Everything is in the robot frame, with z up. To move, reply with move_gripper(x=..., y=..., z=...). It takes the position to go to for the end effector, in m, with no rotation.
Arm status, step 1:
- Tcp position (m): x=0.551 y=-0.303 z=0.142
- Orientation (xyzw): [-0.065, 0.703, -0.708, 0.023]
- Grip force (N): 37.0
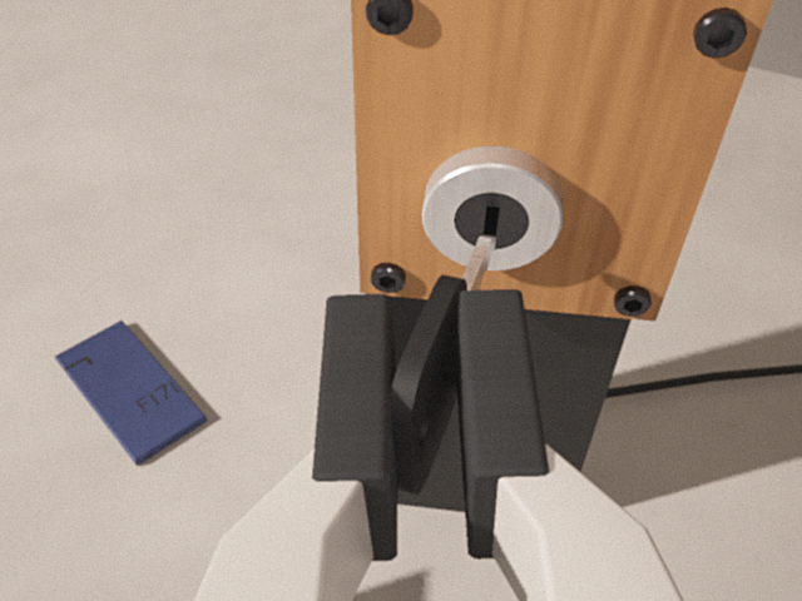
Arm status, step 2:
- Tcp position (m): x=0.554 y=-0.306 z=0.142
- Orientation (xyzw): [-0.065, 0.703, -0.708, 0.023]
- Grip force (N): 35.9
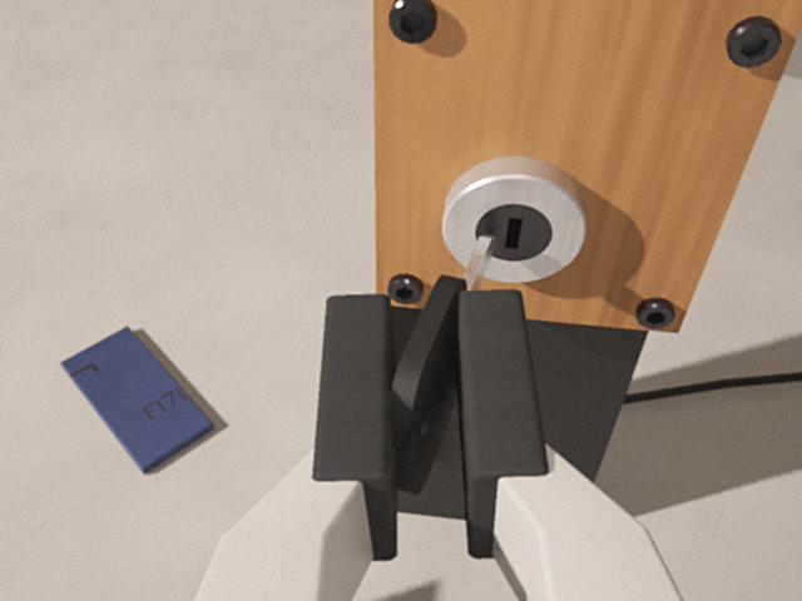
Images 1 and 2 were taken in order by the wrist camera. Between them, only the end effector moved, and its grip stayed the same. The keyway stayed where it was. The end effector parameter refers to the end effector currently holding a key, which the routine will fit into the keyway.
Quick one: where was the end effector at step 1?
x=0.551 y=-0.303 z=0.142
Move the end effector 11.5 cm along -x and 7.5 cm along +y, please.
move_gripper(x=0.439, y=-0.231, z=0.142)
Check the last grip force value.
35.9 N
